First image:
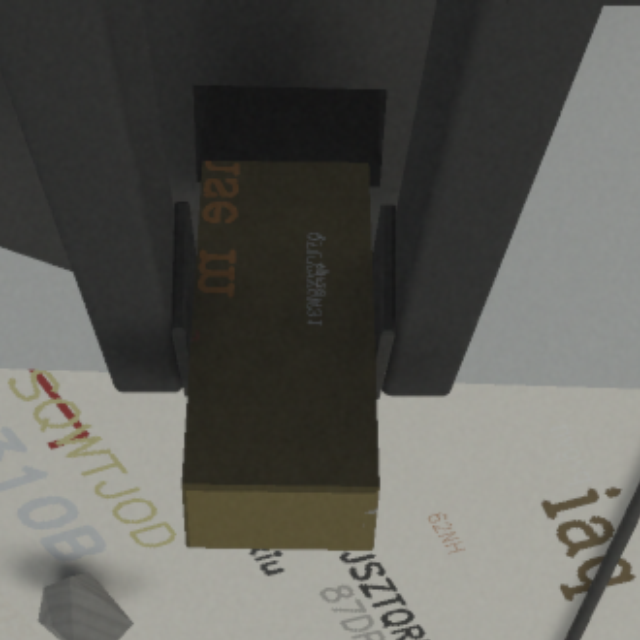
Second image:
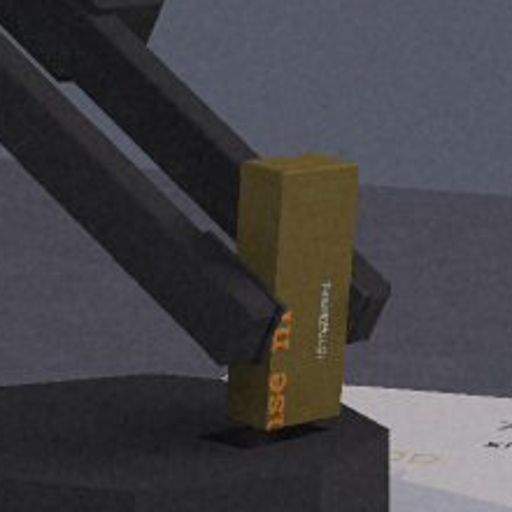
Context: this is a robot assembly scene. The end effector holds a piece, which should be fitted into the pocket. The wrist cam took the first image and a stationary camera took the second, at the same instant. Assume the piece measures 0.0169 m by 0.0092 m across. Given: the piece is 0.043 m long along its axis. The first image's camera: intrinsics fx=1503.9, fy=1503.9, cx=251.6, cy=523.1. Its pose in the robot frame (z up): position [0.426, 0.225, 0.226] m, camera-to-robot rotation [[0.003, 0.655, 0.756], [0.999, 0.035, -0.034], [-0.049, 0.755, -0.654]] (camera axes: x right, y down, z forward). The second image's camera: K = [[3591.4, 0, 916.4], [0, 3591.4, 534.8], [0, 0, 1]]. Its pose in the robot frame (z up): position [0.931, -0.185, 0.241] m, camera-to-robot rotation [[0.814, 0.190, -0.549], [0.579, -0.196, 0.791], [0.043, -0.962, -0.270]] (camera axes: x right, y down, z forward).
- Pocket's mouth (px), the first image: (288,137)
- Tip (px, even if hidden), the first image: (285,193)
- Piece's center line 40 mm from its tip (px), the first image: (280,498)
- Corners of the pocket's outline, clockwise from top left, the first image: (193,84), (387,89), (379,186), (196,181)
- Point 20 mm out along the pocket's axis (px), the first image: (282,261)
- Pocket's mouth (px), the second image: (263,433)
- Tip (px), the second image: (282,418)
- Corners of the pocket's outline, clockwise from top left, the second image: (194,437), (280,416), (331,429), (245,450)
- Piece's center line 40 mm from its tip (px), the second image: (299,177)
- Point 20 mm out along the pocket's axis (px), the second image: (262,313)
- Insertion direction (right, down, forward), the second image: [-0.04, 0.96, 0.27]
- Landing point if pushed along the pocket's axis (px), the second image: (282,438)
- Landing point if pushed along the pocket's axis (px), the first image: (286,174)
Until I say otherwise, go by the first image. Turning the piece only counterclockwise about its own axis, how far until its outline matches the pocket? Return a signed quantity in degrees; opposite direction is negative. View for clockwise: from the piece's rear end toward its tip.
0
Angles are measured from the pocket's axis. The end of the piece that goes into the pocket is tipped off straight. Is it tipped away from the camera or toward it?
toward
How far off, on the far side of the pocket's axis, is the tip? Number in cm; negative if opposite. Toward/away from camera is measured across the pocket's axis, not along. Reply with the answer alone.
0.5
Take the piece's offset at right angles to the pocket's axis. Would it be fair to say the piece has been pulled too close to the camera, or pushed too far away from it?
pushed
